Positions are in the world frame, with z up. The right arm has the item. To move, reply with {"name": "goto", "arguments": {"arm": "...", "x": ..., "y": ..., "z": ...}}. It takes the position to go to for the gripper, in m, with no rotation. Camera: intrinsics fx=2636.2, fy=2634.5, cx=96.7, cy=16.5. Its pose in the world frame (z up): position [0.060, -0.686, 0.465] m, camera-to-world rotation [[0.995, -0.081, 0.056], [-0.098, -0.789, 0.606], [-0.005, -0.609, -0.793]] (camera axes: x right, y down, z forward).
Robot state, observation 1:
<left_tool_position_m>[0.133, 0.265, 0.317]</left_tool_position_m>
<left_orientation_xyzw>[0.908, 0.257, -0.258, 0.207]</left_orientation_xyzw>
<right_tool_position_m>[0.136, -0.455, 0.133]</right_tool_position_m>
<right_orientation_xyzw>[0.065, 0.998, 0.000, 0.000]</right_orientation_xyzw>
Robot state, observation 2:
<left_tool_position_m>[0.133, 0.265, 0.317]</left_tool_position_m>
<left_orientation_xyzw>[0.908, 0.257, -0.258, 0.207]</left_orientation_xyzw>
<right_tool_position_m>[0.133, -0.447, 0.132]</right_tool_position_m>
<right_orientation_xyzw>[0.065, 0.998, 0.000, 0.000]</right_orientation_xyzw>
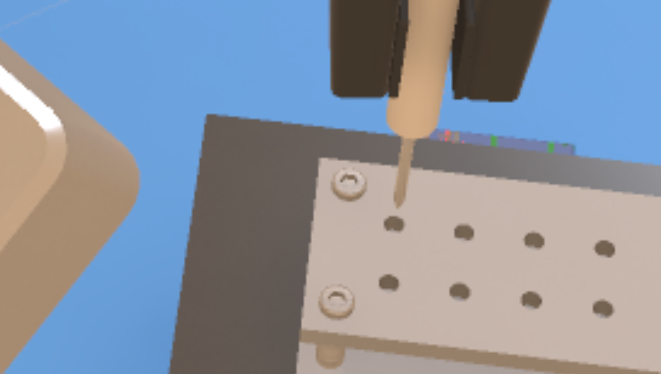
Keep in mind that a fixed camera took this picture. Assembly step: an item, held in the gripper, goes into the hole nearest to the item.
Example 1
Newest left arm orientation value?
[0.908, 0.257, -0.258, 0.207]
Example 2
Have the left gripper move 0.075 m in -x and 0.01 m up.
{"name": "goto", "arguments": {"arm": "left", "x": 0.058, "y": 0.265, "z": 0.327}}
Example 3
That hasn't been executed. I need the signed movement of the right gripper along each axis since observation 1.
[-0.003, 0.008, -0.001]
